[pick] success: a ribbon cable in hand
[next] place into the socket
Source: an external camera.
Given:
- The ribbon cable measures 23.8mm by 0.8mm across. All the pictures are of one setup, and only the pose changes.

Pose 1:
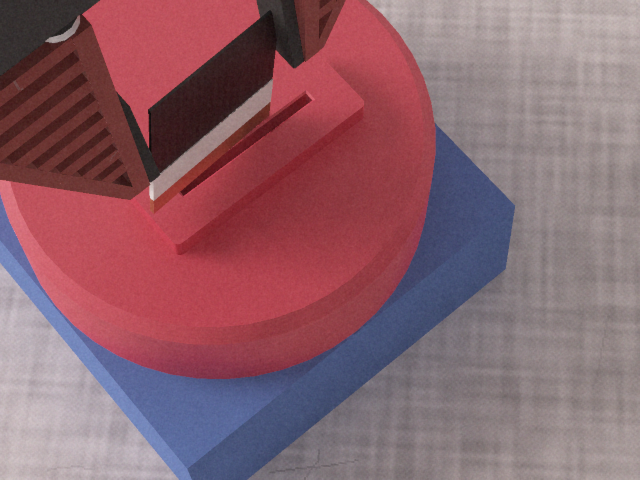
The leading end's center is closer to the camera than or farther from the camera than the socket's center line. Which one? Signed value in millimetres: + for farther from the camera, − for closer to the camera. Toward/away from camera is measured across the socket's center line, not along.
-3.1
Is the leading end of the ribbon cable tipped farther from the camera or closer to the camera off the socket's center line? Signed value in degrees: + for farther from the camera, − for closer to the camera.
-3
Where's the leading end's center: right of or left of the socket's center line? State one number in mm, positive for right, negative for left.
-5.4
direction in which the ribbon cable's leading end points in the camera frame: [-0.09, 0.44, 0.89]

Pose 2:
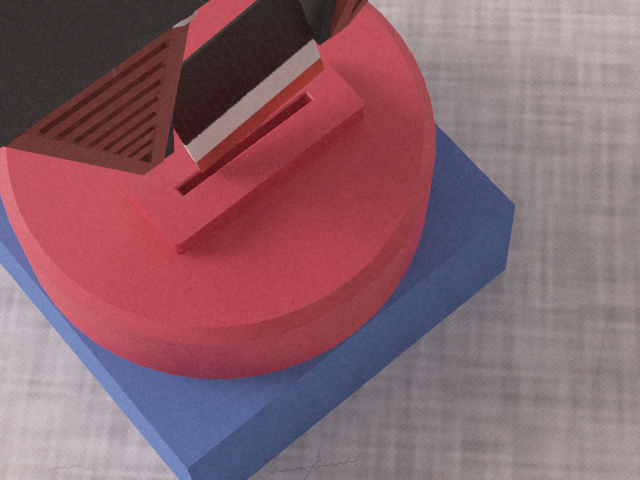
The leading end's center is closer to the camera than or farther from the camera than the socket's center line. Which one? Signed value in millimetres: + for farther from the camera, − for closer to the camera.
2.4
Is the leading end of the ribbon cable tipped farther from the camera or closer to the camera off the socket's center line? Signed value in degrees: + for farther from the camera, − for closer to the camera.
2
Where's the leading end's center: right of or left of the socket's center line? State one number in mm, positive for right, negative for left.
2.8
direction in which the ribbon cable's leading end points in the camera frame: [0.16, 0.33, 0.93]

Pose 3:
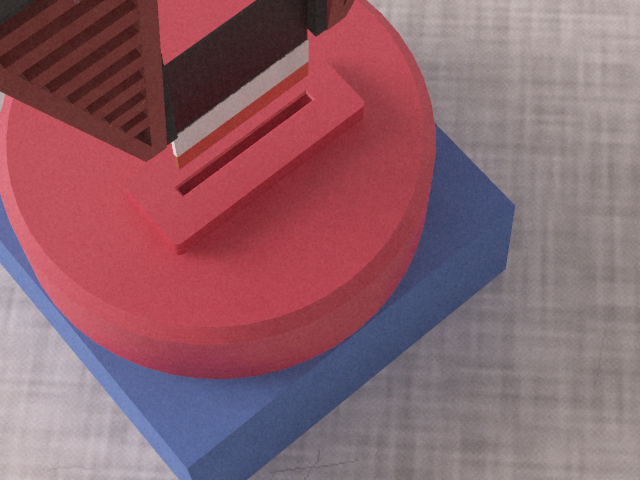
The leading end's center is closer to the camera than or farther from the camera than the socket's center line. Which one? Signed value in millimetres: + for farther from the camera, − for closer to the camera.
0.0
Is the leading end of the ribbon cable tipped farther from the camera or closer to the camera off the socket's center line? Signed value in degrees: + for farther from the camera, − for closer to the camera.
0
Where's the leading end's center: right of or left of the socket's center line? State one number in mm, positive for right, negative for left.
0.0
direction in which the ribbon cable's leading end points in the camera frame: [0.00, 0.38, 0.92]

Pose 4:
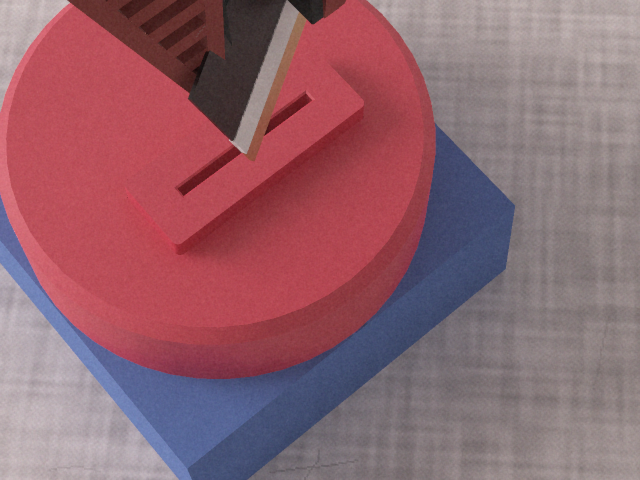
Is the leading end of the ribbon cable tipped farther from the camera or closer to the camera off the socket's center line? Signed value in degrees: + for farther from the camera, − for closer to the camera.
9
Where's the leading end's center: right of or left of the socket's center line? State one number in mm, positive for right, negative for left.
5.8
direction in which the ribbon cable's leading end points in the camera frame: [0.22, 0.21, 0.95]

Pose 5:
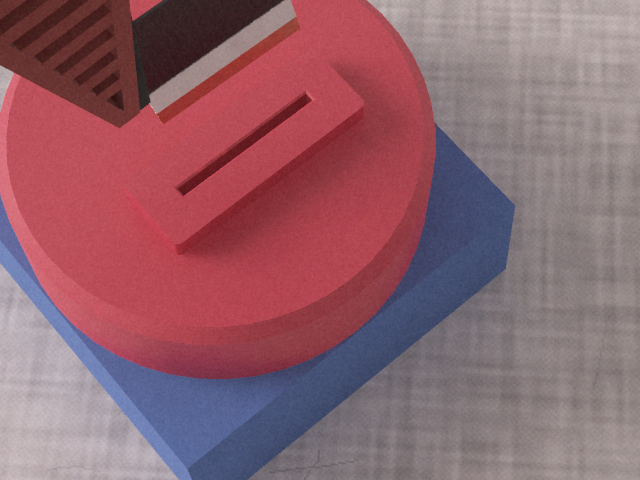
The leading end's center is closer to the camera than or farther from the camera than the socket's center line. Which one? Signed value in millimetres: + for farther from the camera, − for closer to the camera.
4.9
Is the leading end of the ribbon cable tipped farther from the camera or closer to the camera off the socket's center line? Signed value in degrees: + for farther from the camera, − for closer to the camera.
5
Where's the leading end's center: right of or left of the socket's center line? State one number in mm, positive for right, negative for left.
-1.1
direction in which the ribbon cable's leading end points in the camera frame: [0.13, 0.29, 0.95]

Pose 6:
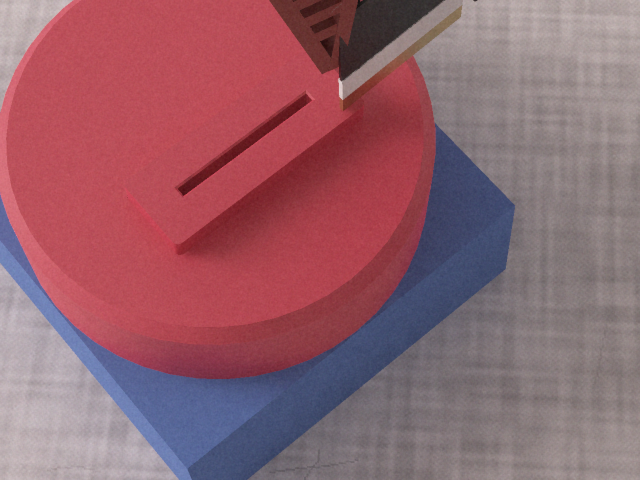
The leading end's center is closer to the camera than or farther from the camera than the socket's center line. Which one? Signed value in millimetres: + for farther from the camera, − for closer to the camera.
13.5
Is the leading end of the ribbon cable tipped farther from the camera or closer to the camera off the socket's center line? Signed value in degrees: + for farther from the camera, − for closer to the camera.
3
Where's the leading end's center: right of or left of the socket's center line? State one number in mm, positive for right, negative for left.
23.1
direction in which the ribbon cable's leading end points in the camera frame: [0.03, 0.33, 0.94]

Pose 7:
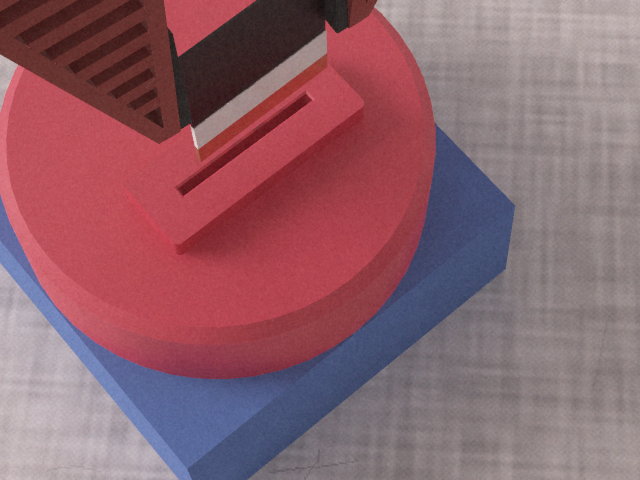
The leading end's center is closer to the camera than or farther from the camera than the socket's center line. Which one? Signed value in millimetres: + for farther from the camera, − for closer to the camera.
1.6
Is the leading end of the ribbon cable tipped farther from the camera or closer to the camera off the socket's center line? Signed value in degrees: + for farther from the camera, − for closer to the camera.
-1
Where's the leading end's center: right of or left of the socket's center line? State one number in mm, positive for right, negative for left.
3.0
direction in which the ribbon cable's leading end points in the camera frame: [0.03, 0.40, 0.91]
